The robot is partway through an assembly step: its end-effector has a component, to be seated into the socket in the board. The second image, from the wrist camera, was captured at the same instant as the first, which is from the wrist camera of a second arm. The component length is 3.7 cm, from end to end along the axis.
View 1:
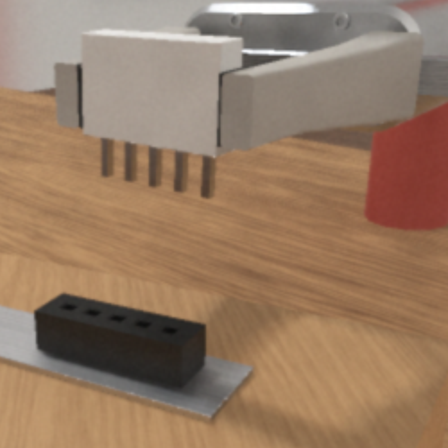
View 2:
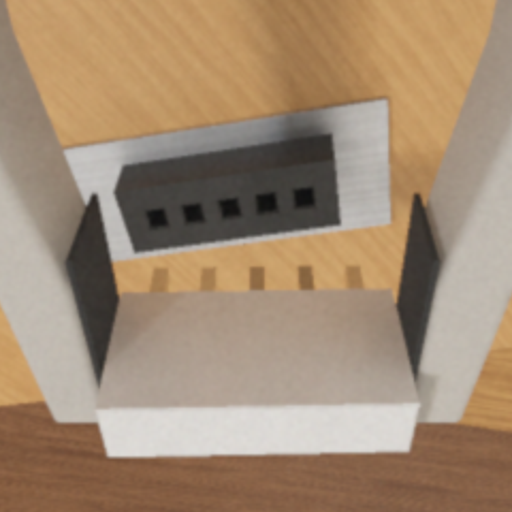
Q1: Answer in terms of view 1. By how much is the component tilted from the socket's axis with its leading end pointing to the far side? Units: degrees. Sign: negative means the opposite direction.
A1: 0.8
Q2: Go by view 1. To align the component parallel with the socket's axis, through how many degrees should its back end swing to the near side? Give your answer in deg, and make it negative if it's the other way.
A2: -0.8
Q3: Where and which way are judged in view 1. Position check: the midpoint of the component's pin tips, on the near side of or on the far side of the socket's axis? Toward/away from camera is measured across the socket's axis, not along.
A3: far side
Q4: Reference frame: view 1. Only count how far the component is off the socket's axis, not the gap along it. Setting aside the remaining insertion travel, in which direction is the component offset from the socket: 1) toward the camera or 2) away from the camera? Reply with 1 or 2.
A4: 2
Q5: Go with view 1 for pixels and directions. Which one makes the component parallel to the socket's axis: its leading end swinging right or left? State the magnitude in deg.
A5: right, 1.3 degrees
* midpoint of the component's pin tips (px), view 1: [154, 185]
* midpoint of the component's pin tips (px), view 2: [257, 272]
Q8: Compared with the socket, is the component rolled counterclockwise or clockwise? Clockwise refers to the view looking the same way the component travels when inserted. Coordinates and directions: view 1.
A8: clockwise
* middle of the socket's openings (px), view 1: [117, 317]
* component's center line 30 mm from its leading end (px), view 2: [258, 395]
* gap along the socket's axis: 36 mm
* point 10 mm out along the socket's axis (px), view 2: [227, 234]
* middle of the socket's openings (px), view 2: [229, 209]
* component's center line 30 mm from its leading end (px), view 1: [157, 66]
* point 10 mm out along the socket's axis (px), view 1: [116, 284]
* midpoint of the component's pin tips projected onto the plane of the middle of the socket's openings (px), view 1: [155, 313]
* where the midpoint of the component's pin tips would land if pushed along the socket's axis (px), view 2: [260, 171]
